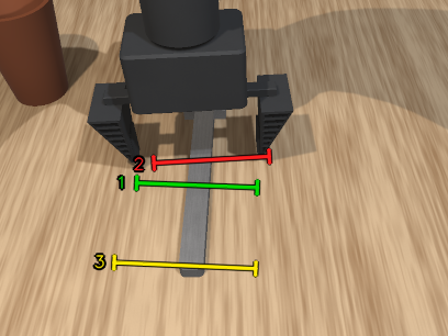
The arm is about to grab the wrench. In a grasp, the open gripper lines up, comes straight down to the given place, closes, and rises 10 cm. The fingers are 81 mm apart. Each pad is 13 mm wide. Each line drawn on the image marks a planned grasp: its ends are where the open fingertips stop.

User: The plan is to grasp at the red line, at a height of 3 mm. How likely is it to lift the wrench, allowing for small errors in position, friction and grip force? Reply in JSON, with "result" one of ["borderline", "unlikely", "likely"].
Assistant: {"result": "likely"}
